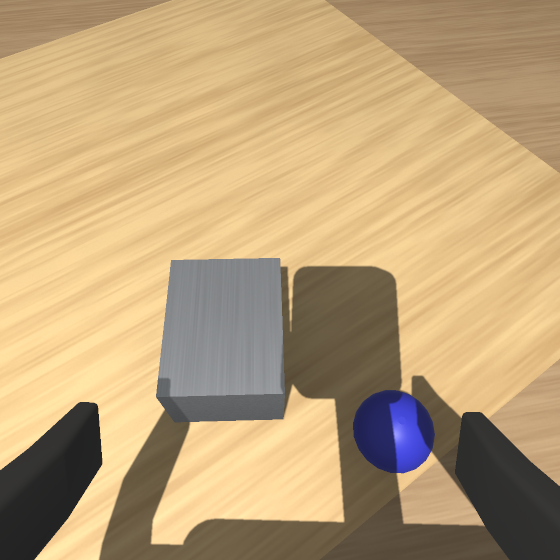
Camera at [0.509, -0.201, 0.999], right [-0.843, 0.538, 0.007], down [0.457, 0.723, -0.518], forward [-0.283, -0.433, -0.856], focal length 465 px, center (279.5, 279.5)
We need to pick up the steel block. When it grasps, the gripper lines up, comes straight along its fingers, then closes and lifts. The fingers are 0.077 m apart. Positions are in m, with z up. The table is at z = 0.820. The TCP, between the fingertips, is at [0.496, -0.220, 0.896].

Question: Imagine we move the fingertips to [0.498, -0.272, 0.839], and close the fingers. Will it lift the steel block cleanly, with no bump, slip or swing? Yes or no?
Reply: Yes
